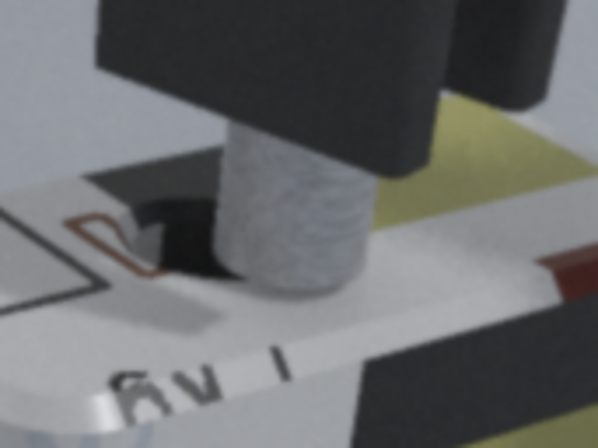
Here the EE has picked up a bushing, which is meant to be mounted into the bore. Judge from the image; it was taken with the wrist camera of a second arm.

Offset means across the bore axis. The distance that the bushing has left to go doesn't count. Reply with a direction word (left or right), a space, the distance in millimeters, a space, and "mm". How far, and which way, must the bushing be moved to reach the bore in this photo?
left 5.7 mm
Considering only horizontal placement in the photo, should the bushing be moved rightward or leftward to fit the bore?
It should be moved leftward.
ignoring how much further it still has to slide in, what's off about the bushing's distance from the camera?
it's too close
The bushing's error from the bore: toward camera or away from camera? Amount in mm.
Toward camera, 3.4 mm.
